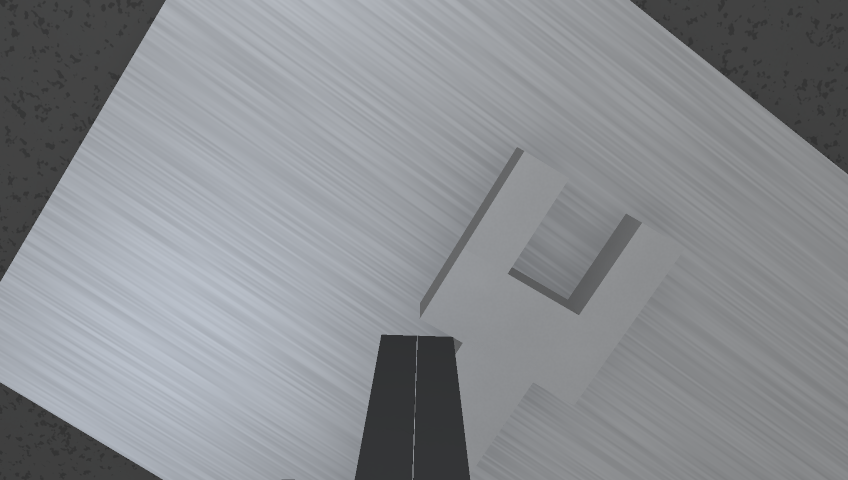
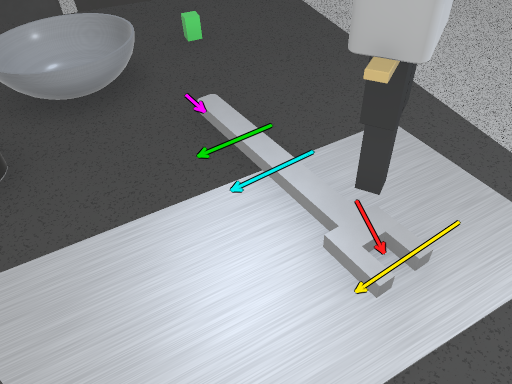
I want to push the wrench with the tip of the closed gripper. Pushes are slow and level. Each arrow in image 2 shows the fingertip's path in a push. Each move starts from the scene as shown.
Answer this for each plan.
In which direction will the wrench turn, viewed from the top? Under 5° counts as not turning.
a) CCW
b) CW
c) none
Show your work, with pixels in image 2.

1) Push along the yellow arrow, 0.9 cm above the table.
Center of mass: (290, 174)
Path: (458, 222) to (356, 291)
Looking along the push, its line passes 12.4 cm left of the center of mass.
Pushing on the left turns it clockwise.
Answer: b

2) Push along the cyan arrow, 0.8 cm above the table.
Center of mass: (290, 174)
Path: (312, 152) to (232, 189)
Looking along the push, its line passes 1.4 cm right of the center of mass.
Pushing on the right turns it counterclockwise.
Answer: a

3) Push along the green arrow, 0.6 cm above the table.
Center of mass: (290, 174)
Path: (270, 125) to (198, 155)
Looking along the push, its line passes 7.6 cm right of the center of mass.
Pushing on the right turns it counterclockwise.
Answer: a
